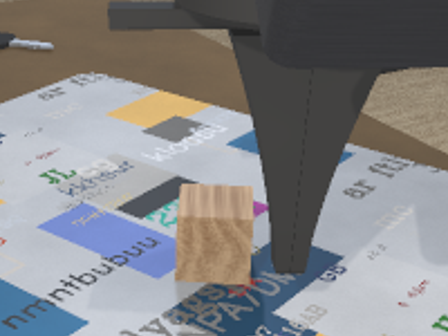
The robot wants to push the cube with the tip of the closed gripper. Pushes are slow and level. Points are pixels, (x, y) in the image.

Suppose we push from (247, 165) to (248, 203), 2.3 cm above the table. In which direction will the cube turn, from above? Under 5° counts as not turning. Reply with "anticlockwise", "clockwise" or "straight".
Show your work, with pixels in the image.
In the image, it goes mostly down.
The center of mass is at (214, 233). Projected to the push's height, it's at (215, 210).
The push's line passes right of the center of mass.
Pushing down, right of the center of mass, turns it clockwise.
Answer: clockwise
